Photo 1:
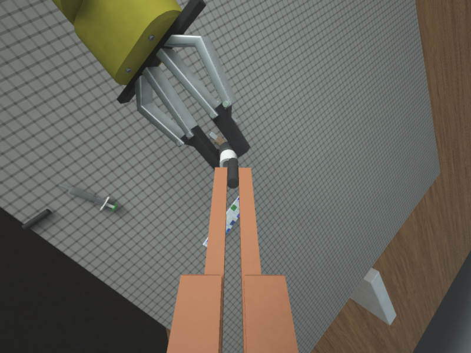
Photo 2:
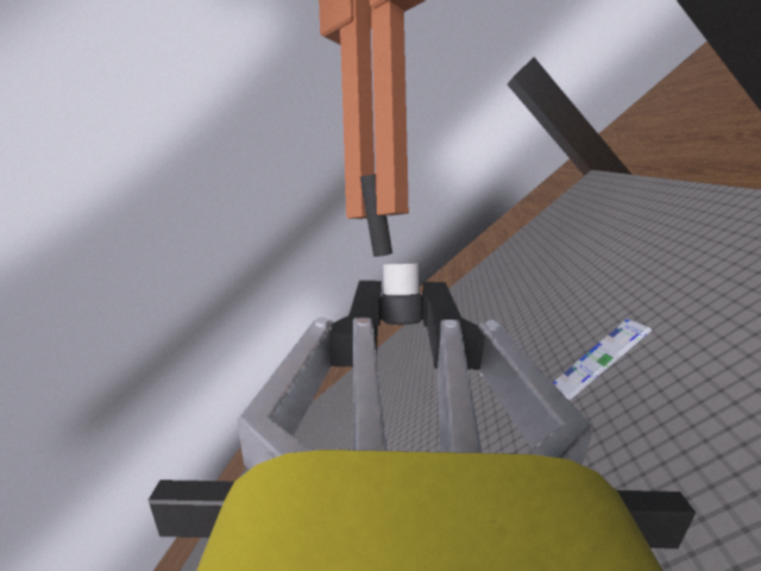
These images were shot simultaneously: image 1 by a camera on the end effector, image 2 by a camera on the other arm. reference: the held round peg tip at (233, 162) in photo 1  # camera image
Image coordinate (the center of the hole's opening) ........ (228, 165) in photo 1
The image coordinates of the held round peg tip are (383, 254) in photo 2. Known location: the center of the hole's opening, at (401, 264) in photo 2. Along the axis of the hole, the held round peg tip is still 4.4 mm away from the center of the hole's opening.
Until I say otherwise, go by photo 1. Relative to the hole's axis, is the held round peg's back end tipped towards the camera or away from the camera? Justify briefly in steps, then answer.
If it were straight, the held round peg would be seen about 39° from end-on
It's seen about 27° from end-on
Its back end leans 39 - 27 = 12° towards the camera, so its leading end points away from the camera
So: Towards
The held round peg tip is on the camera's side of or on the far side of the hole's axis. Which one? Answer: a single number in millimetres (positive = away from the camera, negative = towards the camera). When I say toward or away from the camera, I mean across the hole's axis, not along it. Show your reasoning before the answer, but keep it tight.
Photo 1: leading end at (233, 162), hole at (228, 165)
Photo 2: leading end at (383, 254), hole at (401, 264)
Let g be the gap along the axis, d the offset away from photo 1's camera, and s the offset to the right in photo 1
s ≈ 4.1 mm
In photo 1 it looks -2.8 mm out along the axis: 0.64 g + 0.76 d - 0.01 s = -2.8
In photo 2 it looks 4.4 mm out along the axis: 1.0 g + 0.01 d + 0.01 s = 4.4
Solving: g = 4.4 mm, d = -7.4 mm
So: -7.4
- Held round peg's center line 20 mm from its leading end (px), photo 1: (233, 173)
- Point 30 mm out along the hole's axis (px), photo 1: (227, 189)
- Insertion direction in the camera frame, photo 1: [0.01, -0.69, 0.73]
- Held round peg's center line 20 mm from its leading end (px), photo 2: (375, 209)
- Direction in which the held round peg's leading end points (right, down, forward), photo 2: [0.16, 0.96, 0.22]
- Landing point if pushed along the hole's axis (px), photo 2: (383, 264)
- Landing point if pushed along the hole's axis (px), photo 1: (233, 158)
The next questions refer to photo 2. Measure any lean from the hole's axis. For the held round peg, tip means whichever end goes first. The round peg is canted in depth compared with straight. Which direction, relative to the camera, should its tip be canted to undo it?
Toward the camera
